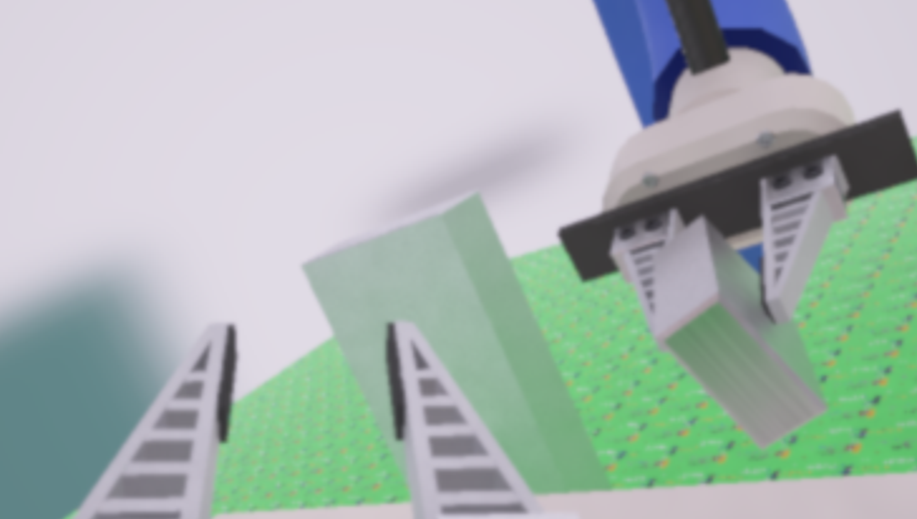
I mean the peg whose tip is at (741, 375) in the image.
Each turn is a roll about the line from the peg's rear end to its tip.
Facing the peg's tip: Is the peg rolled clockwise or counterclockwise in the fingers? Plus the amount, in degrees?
19 deg counterclockwise
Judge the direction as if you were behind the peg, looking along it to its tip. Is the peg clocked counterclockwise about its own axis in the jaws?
no
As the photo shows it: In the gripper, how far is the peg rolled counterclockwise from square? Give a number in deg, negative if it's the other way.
+19
